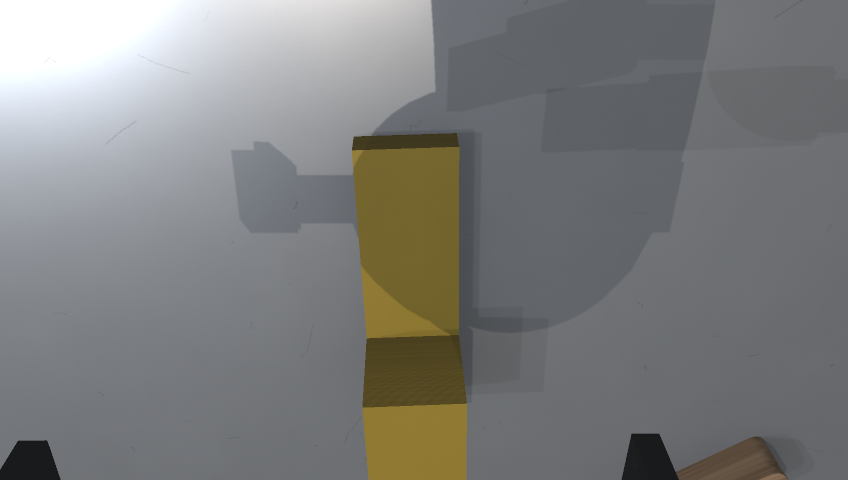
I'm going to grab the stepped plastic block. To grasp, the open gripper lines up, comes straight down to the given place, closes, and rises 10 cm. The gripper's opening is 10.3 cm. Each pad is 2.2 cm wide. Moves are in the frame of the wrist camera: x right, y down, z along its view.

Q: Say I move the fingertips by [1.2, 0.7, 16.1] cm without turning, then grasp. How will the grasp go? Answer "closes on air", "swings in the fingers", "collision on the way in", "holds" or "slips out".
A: holds

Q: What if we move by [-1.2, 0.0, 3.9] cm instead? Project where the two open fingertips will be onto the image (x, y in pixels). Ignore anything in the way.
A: [95, 425] and [527, 420]

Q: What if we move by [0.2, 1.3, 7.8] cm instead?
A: [205, 435] and [556, 431]

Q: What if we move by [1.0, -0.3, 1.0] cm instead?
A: [139, 448] and [657, 442]
